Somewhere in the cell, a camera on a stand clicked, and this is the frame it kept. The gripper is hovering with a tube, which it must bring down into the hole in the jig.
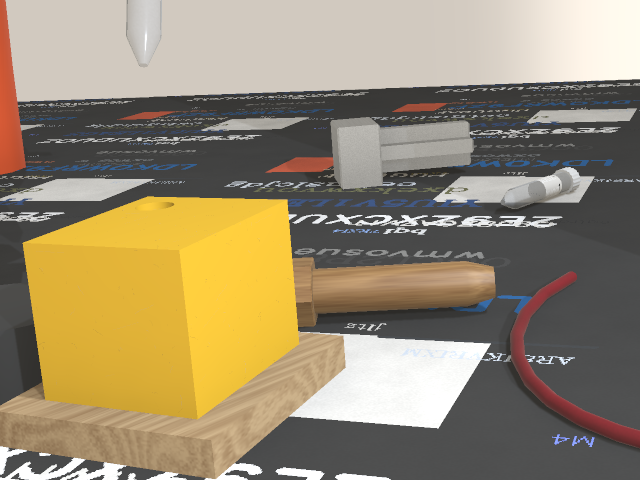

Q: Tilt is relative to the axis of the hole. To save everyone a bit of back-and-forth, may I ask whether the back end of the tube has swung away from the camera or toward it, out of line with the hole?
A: Away
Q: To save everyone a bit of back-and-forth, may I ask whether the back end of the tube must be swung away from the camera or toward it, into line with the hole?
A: Toward
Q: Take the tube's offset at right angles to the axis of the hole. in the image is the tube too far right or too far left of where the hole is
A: too far right
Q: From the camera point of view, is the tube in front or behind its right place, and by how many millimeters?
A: Behind, 3.2 mm
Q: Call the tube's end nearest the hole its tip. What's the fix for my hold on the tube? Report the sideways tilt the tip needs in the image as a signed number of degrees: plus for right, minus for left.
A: 7°
